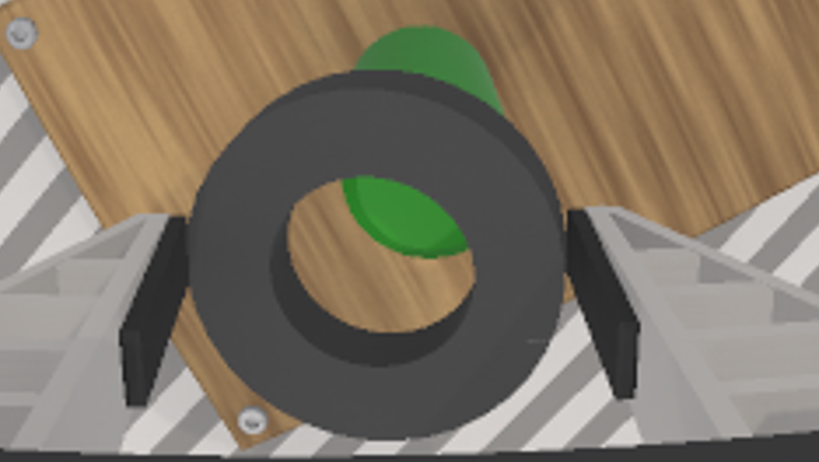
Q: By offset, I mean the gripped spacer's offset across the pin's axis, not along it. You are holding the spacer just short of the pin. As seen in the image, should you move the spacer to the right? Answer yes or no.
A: Yes
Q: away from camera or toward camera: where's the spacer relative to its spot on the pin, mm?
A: away from camera, 7 mm
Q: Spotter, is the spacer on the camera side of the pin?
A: No
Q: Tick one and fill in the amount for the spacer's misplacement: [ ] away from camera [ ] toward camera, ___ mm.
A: Away from camera, 7 mm
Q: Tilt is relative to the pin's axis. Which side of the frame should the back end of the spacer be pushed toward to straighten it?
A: Right
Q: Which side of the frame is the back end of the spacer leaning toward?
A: Left
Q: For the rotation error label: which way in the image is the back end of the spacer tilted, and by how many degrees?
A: Left, 9°
